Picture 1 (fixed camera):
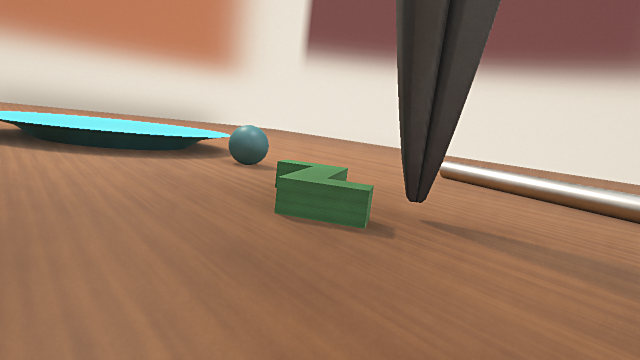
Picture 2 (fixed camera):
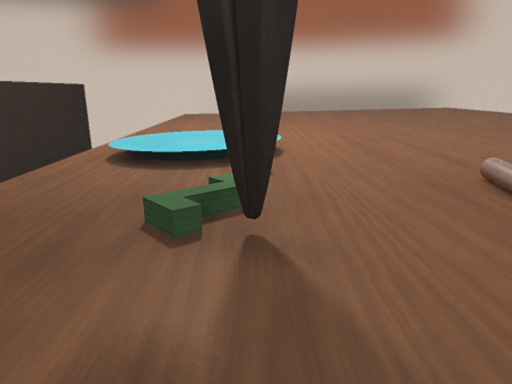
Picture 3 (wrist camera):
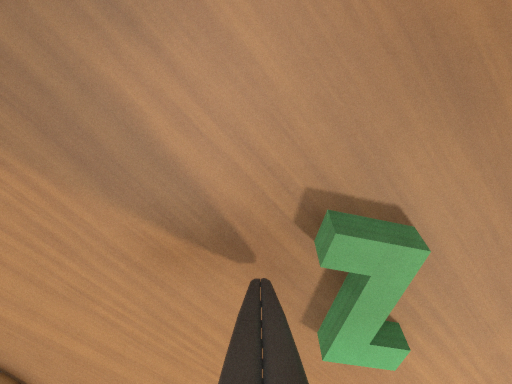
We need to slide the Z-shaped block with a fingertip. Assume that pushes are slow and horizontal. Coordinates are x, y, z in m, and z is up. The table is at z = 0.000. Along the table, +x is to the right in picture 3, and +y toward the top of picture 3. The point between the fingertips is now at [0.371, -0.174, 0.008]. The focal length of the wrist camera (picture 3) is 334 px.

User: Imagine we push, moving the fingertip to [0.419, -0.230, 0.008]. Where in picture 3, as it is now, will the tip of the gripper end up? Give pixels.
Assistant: [355, 360]

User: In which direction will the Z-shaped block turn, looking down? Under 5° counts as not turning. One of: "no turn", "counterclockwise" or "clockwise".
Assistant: counterclockwise
